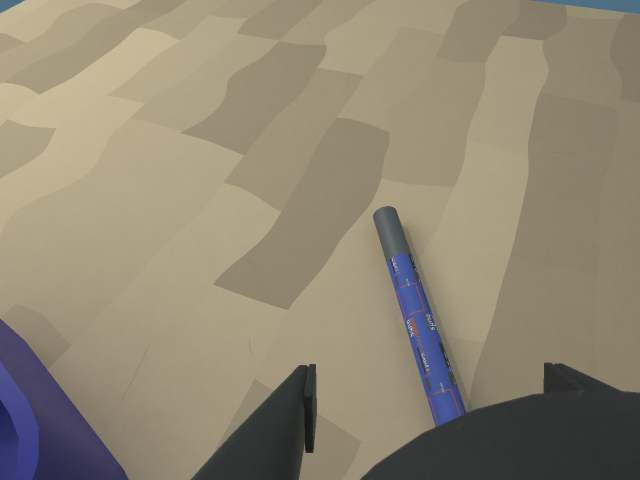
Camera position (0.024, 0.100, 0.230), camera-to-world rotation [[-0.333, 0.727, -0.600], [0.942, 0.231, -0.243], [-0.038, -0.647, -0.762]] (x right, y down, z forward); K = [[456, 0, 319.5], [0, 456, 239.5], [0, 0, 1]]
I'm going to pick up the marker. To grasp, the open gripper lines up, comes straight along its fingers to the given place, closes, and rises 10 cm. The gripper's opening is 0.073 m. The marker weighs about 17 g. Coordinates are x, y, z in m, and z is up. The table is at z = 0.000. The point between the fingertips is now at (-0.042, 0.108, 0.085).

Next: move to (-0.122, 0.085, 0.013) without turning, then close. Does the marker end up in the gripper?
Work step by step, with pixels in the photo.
Open fingertips: (331, 296) and (461, 294)
Their height above the table: 0.013 m
Way in: clear.
The fingers overlap it by 0.013 m from their tips.
Width at the pads: 0.015 m
Once gripped, the pads press on it about 5° from head-on.
Weight: about 17 g
Center of mass: (413, 302)
The pads can hold that.
Answer: Yes.

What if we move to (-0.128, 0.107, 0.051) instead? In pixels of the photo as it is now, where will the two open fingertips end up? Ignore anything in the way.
(376, 255) and (524, 253)

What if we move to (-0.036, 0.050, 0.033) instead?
(193, 406) and (360, 405)

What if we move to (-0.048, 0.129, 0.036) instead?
(375, 438) and (557, 438)

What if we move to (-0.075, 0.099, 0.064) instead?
(325, 327) and (505, 326)
